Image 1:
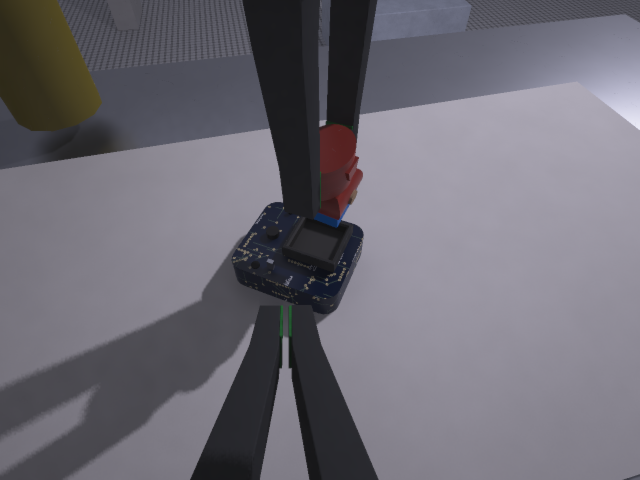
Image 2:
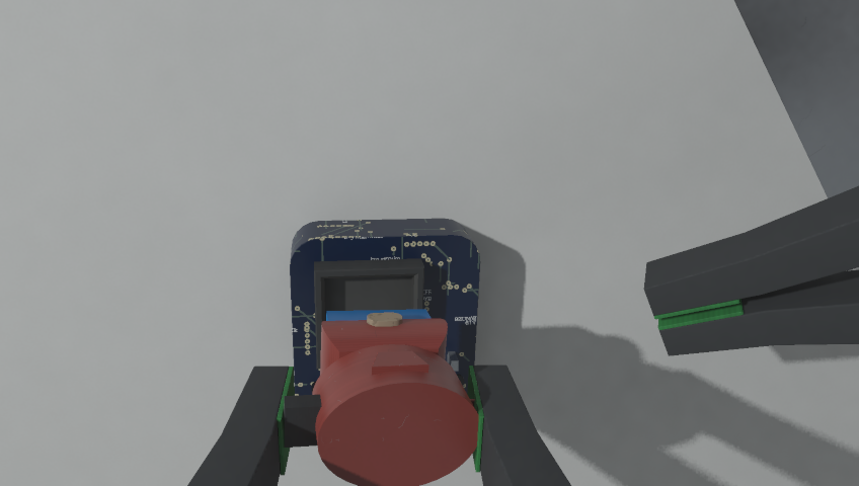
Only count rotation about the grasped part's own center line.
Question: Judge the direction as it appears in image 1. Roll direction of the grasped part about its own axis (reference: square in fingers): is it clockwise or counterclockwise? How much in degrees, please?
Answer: 3 deg clockwise
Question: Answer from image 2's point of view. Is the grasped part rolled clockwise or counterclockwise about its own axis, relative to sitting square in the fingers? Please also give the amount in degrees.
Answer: 3 deg clockwise
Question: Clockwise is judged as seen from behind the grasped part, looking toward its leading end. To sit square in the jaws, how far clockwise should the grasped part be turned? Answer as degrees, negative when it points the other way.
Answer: -3
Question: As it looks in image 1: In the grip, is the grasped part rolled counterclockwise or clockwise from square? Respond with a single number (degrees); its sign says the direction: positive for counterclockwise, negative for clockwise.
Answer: -3
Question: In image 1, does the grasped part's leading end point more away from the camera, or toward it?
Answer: away
